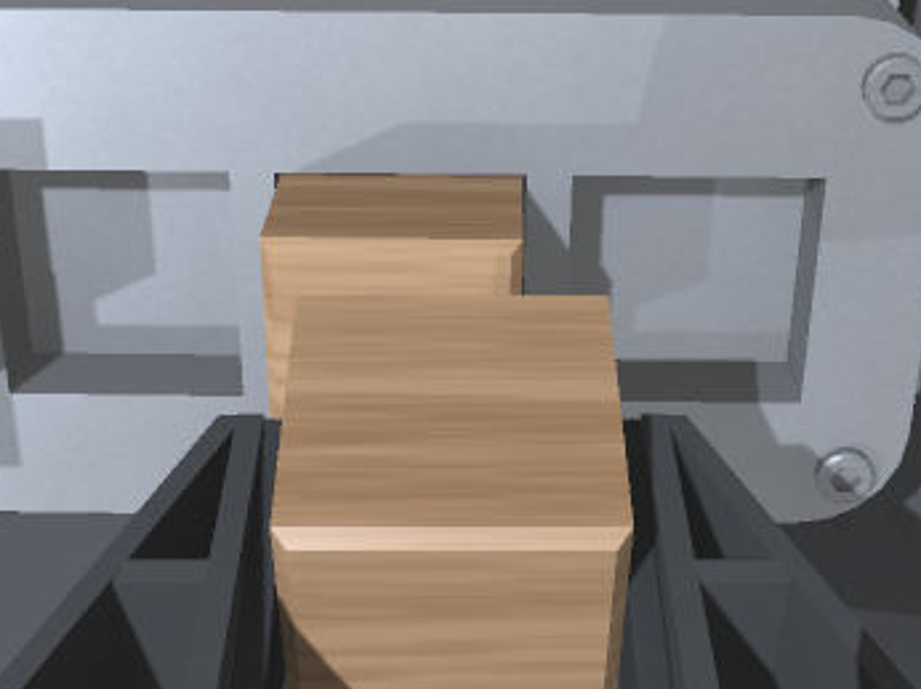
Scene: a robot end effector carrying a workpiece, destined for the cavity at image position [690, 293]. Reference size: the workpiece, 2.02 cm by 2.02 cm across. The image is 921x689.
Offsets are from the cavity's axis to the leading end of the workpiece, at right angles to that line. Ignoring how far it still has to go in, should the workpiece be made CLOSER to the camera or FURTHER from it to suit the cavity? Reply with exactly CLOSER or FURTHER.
FURTHER
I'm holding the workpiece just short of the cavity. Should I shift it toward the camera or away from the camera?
I should shift it away from the camera.
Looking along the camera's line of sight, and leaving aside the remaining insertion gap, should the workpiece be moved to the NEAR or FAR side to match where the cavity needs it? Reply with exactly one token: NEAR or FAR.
FAR
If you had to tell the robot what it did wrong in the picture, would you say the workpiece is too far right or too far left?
I'd say it's too far left.
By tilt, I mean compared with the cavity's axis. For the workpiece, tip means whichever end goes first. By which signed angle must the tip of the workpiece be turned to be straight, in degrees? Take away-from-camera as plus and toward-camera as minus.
+14°
